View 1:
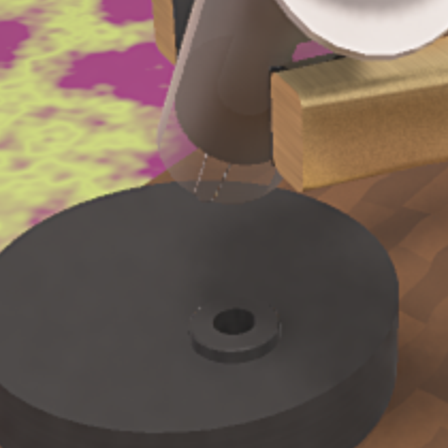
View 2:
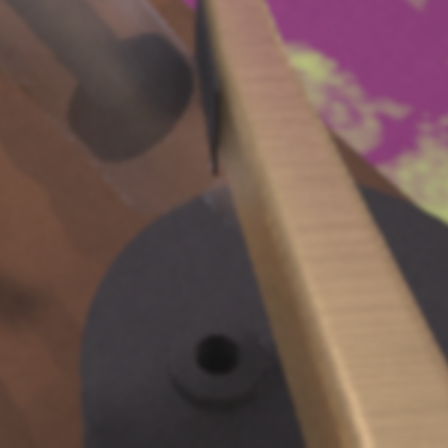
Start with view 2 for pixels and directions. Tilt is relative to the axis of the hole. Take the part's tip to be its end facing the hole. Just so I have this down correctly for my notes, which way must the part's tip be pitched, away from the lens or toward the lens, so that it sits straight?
Toward
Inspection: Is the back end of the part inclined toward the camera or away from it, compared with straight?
The back end is inclined 6° toward the camera.
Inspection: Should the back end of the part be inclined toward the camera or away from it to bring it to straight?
The back end should be inclined 6° away from the camera.
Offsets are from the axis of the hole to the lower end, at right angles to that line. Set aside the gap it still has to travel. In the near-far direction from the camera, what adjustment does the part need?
Move it nearer the camera.
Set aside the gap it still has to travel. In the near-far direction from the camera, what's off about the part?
It's too far from the camera.
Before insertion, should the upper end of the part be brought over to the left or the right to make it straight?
right
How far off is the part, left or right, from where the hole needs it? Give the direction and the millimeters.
3.6 mm right
